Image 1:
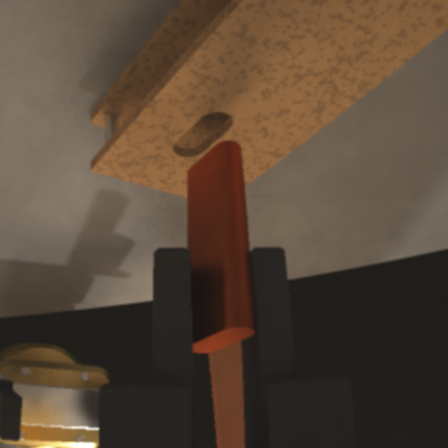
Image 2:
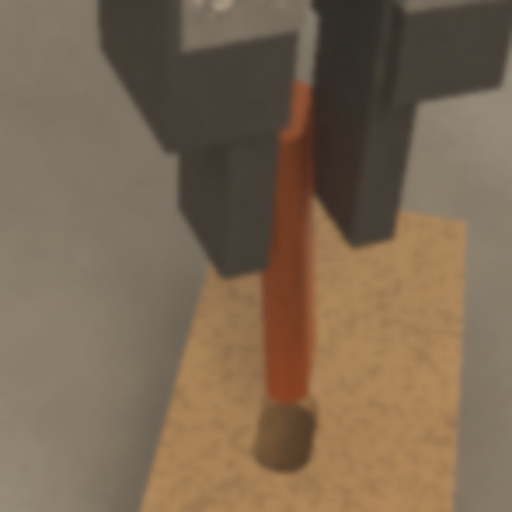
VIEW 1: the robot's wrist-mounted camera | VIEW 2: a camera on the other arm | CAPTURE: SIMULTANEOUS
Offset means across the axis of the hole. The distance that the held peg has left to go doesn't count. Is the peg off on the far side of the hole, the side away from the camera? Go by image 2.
Yes

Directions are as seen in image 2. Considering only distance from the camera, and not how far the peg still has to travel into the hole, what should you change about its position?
Move it closer to the camera

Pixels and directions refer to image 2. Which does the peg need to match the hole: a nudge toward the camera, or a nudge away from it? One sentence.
It needs a nudge toward the camera.

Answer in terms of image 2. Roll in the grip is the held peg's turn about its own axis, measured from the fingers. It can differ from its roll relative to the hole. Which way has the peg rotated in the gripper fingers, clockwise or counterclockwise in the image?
Clockwise

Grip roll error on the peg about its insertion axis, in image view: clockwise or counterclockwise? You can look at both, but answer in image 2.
clockwise

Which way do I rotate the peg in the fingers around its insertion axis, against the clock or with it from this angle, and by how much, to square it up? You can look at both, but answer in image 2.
Against the clock, 31°

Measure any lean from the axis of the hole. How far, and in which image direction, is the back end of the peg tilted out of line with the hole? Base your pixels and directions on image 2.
7° to the left
